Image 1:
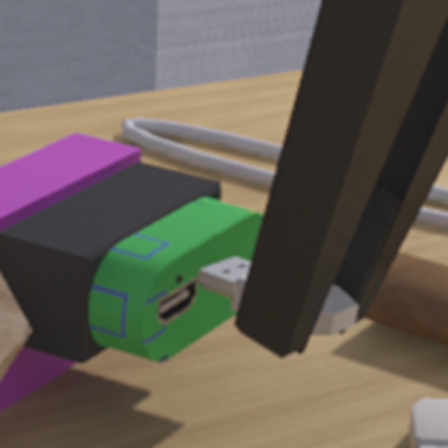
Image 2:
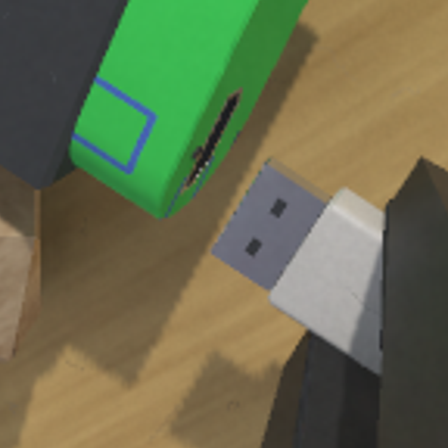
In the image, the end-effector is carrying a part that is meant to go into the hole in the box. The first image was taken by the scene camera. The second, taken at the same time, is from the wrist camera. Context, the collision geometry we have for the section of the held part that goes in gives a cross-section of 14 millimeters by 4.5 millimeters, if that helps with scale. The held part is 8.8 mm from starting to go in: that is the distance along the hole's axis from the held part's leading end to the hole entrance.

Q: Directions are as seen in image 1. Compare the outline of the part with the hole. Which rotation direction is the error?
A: Clockwise
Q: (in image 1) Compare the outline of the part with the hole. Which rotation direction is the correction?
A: Counterclockwise
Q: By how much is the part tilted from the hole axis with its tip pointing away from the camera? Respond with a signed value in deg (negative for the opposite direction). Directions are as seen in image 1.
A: 1
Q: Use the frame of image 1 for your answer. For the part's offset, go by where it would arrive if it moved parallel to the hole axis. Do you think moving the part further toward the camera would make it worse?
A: Yes
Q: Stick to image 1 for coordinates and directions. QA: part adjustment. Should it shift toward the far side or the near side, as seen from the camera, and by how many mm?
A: Far side, 4.1 mm
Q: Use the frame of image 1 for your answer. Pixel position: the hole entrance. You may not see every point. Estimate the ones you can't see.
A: (177, 302)
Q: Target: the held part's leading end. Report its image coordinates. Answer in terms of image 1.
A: (215, 272)
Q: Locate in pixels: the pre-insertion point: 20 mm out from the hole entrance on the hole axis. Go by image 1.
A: (260, 325)
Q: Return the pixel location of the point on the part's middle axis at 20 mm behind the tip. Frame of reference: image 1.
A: (297, 302)
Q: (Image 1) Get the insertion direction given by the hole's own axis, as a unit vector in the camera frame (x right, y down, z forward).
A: [-0.90, -0.28, 0.34]
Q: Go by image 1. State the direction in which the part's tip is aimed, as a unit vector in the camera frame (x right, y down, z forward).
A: [-0.87, -0.35, 0.34]
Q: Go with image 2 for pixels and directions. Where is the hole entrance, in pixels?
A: (214, 138)
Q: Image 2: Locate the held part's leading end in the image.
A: (241, 202)
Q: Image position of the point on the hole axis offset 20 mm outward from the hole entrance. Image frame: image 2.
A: (343, 222)
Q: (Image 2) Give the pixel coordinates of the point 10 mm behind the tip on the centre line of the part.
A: (310, 247)
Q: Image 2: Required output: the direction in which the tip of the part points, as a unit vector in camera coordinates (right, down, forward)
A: [-0.83, -0.55, -0.01]
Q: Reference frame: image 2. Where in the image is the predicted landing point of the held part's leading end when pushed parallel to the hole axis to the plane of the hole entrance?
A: (181, 162)
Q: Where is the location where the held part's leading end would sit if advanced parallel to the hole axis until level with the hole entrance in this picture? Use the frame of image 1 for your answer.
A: (178, 262)
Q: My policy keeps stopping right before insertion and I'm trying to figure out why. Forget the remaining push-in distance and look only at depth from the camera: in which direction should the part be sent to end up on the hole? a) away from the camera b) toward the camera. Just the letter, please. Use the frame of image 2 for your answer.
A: a
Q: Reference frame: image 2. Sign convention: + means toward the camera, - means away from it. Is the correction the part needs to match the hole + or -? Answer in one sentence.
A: The correction is -.
